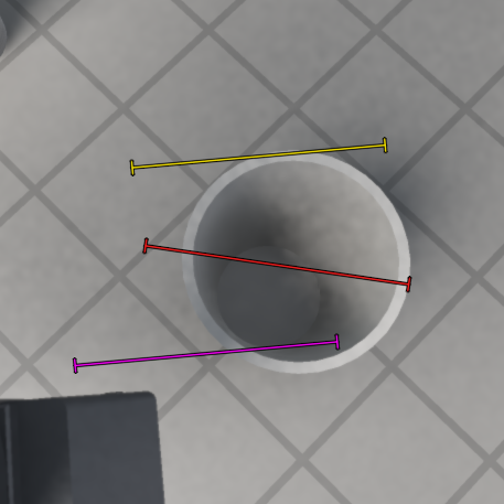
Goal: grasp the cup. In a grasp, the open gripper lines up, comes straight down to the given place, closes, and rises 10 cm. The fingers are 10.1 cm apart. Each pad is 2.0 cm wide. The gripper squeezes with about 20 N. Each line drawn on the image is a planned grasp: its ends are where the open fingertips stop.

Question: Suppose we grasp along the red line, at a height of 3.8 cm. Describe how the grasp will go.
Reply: It's held firmly, and lifts cleanly.
